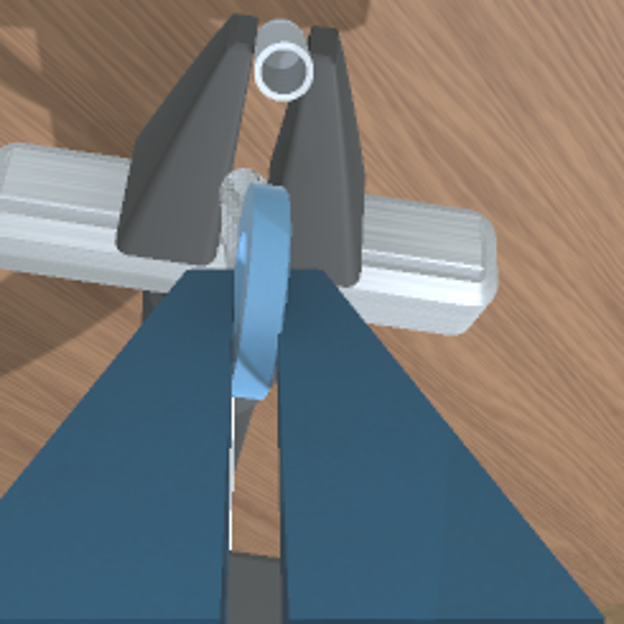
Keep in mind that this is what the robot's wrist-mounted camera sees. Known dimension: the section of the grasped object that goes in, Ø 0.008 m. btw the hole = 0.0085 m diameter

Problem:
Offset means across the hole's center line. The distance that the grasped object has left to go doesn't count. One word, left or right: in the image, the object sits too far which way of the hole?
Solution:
left

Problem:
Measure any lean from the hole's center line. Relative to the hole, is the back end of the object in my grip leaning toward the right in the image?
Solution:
Yes

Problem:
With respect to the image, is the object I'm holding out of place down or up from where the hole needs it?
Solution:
down

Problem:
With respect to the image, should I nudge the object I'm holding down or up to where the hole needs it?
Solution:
up

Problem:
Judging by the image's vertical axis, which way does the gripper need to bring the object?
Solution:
Up
